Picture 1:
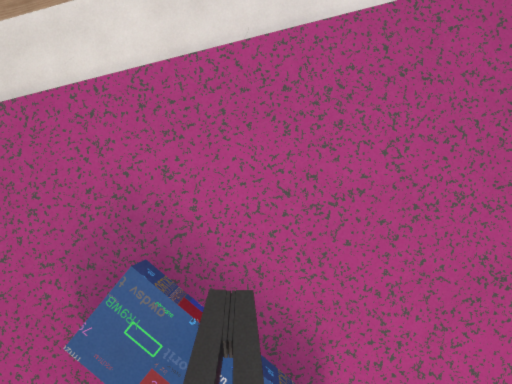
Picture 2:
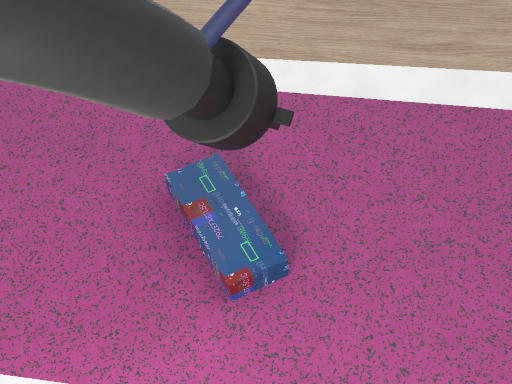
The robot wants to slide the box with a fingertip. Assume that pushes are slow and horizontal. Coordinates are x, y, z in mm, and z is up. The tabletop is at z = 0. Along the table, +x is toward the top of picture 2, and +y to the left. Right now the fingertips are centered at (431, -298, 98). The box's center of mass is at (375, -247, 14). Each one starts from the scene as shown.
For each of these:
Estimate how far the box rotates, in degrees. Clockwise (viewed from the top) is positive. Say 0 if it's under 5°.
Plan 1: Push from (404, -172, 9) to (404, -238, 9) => 25
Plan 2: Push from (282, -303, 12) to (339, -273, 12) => 0
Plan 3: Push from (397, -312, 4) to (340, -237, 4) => 47
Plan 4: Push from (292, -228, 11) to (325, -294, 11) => -29
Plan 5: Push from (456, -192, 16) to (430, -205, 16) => 0
